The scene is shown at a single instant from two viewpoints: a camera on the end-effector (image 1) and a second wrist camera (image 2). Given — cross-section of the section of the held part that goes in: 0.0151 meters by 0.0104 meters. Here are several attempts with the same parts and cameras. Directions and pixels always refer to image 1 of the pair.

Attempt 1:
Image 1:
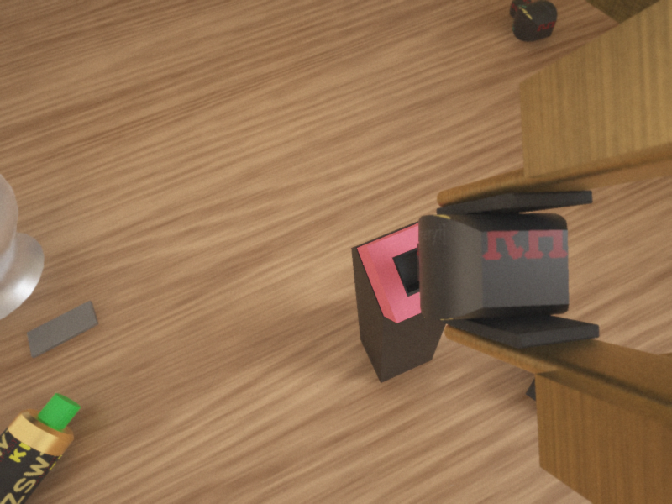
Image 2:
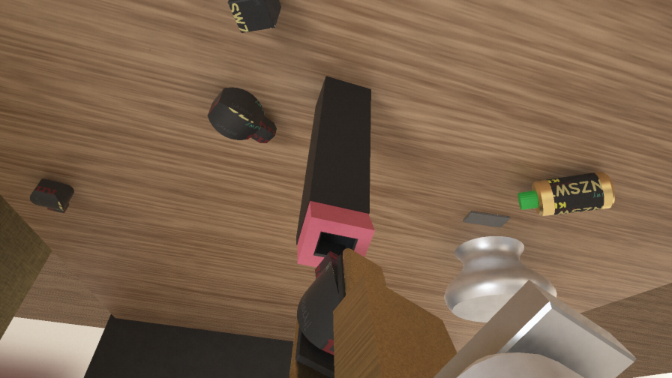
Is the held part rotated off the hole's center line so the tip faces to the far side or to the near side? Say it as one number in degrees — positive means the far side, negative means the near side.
+1

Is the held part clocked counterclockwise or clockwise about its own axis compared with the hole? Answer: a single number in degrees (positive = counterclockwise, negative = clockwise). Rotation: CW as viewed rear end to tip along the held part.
-20

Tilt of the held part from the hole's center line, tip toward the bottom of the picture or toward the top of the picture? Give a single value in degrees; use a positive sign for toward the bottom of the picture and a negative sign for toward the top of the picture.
-2

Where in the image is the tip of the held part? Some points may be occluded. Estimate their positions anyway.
(438, 260)

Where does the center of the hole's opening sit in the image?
(425, 266)

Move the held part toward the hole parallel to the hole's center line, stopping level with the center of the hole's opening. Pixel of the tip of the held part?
(426, 260)

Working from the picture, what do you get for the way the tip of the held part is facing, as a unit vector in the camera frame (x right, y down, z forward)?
[-0.11, -0.01, 0.99]

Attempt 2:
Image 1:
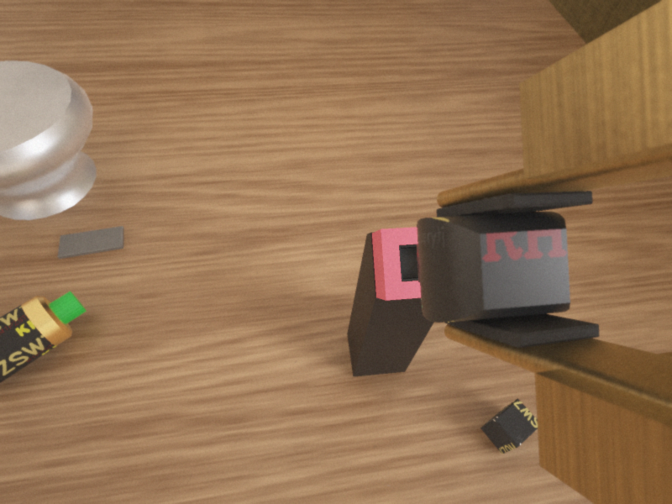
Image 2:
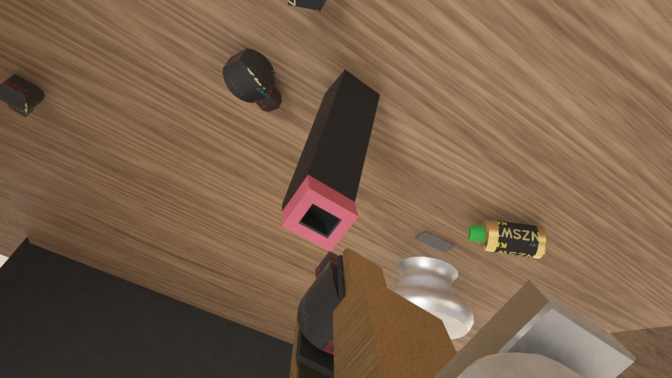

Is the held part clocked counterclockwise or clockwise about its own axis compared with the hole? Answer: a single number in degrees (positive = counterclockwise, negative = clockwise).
0

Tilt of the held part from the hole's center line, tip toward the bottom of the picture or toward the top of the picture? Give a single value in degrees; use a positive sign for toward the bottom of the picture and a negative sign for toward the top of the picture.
-3

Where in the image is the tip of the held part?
(438, 261)

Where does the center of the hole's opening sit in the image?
(424, 261)

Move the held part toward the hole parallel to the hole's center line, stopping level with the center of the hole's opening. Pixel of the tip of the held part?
(409, 263)

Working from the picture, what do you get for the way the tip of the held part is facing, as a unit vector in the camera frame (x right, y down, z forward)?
[-0.11, -0.01, 0.99]

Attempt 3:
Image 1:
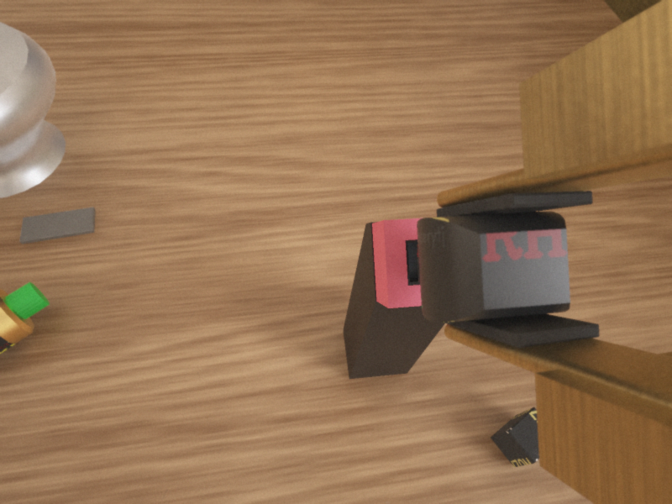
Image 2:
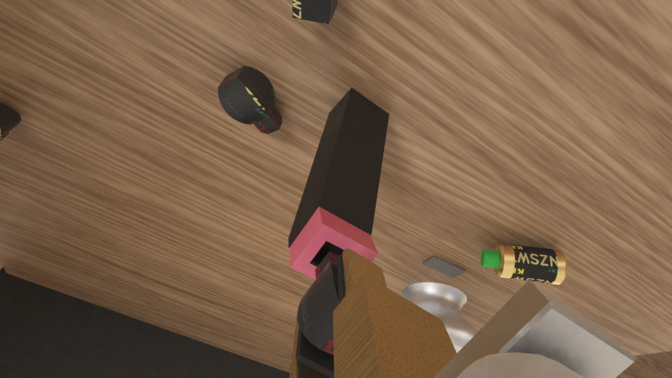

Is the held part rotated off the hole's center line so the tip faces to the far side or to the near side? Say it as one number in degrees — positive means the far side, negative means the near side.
0

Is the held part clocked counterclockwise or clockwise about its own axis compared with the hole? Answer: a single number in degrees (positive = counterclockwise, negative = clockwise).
0

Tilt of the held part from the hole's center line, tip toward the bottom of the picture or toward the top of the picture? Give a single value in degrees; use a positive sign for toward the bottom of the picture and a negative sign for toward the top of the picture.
0

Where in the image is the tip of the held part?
(438, 261)

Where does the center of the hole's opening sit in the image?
(436, 260)

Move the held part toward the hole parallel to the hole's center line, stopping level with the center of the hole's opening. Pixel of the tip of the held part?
(436, 260)

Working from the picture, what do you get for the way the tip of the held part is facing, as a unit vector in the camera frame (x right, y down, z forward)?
[-0.11, -0.01, 0.99]
